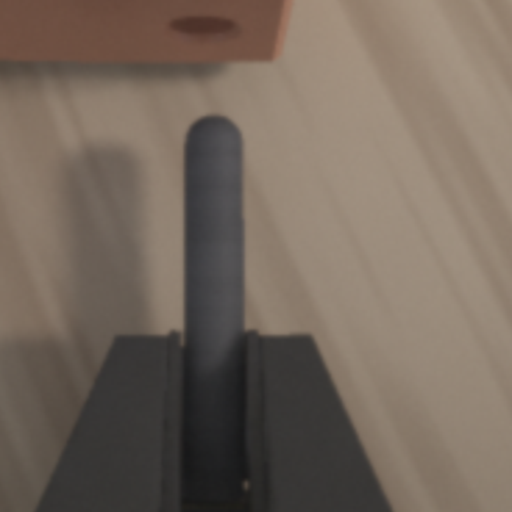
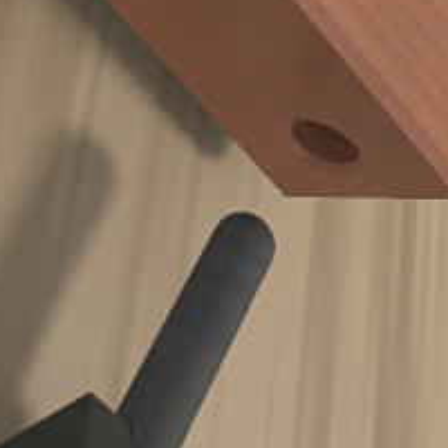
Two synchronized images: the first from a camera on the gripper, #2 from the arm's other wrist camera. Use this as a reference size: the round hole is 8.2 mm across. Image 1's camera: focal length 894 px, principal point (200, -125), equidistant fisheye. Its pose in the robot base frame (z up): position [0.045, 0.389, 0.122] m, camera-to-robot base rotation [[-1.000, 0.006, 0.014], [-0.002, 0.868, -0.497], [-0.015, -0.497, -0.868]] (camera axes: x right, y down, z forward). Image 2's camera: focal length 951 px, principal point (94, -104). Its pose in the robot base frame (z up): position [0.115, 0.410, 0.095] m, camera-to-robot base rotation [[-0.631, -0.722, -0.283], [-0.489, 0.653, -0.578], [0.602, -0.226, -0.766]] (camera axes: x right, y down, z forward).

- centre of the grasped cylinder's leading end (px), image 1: (213, 115)
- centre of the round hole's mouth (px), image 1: (201, 30)
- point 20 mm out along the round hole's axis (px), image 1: (201, 194)
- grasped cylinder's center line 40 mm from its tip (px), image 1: (213, 436)
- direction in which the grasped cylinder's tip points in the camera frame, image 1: [0.00, -0.90, 0.44]
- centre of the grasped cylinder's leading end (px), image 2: (256, 218)
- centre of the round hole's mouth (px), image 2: (321, 147)
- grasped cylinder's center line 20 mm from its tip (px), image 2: (173, 379)
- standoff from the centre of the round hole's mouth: 8.9 mm
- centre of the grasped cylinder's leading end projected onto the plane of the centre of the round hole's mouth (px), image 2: (285, 156)
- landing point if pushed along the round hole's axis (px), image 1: (213, 47)
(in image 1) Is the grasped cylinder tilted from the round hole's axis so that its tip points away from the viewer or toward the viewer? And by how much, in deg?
toward, 3°
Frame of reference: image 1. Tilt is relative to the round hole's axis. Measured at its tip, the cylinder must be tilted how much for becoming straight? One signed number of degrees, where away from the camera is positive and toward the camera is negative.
+3°
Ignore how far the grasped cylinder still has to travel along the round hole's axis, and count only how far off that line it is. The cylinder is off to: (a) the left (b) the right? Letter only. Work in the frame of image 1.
b
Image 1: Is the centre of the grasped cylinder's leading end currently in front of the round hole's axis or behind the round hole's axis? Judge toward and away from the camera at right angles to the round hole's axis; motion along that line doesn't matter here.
behind
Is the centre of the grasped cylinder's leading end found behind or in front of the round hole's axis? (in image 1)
behind
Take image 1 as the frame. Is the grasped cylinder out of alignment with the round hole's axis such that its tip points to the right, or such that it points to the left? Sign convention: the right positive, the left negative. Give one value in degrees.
0
